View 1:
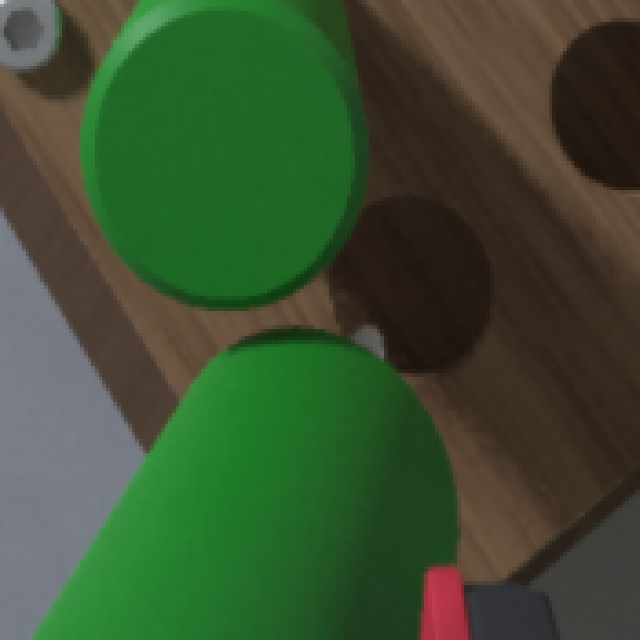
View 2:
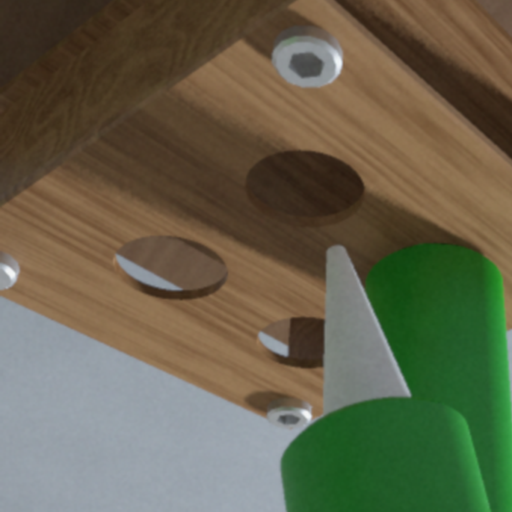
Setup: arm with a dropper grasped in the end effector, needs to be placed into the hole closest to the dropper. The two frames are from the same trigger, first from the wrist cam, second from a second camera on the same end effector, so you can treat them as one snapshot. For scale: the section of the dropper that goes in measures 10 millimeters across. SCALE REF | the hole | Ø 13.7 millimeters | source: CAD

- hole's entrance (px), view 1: (411, 287)
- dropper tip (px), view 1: (369, 341)
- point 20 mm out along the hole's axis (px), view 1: (433, 388)
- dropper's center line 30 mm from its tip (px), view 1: (293, 538)
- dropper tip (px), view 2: (336, 251)
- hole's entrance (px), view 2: (305, 190)
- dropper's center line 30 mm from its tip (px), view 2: (385, 497)
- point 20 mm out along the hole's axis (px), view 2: (294, 335)
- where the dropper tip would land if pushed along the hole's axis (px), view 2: (339, 184)
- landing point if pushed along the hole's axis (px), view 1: (363, 296)
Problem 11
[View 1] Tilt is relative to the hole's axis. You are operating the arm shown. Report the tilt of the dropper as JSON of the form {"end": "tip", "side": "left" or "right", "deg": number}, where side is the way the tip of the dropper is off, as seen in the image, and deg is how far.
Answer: {"end": "tip", "side": "right", "deg": 11.0}
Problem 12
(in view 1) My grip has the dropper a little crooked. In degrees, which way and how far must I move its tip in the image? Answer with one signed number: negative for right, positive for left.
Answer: 11.0°
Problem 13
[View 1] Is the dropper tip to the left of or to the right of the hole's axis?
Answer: left
